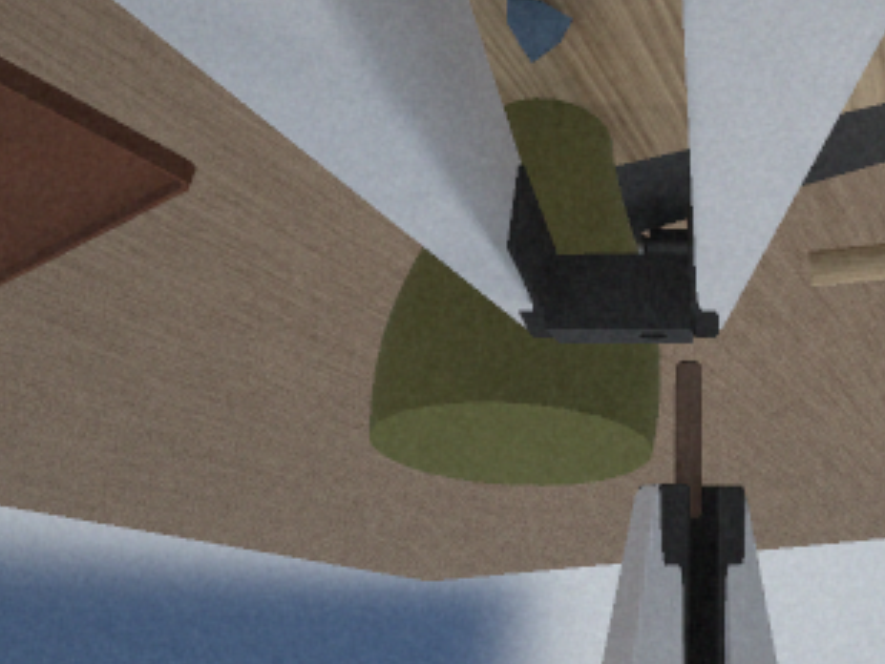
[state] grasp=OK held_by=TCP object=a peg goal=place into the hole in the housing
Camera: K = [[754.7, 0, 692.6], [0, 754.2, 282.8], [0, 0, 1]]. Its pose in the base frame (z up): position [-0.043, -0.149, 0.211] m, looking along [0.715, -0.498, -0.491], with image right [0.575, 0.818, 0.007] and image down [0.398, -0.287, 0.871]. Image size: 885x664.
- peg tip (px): (688, 361)
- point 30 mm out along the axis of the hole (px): (650, 483)
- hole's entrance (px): (653, 335)
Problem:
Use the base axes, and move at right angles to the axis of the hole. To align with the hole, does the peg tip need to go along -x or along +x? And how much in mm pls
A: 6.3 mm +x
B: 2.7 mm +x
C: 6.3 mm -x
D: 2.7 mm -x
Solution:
C
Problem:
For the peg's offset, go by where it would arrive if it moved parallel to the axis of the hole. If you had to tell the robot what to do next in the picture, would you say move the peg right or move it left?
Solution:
I'd say move it left.
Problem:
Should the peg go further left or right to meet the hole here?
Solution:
left
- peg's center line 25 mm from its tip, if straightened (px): (687, 483)
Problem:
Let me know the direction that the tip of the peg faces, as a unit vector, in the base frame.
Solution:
[-0.19, 0.14, -0.97]
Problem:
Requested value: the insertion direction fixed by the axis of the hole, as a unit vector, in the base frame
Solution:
[-0.19, 0.14, -0.97]
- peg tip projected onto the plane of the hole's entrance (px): (688, 338)
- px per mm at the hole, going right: 4.8
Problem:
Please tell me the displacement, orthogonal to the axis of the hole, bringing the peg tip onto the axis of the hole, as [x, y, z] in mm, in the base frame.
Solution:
[-6.3, -4.7, 0.5]
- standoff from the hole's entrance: 5.0 mm
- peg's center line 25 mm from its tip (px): (688, 483)
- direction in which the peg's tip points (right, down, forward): [0.00, -0.96, 0.27]
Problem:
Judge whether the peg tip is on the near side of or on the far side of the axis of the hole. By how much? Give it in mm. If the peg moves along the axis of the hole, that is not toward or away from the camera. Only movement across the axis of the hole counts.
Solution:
Can't tell exactly from this view: probably between 3.0 mm to the near side and 9.0 mm to the far side. A closer look or another angle would help.
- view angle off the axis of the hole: 78°
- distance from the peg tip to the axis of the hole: 7.9 mm
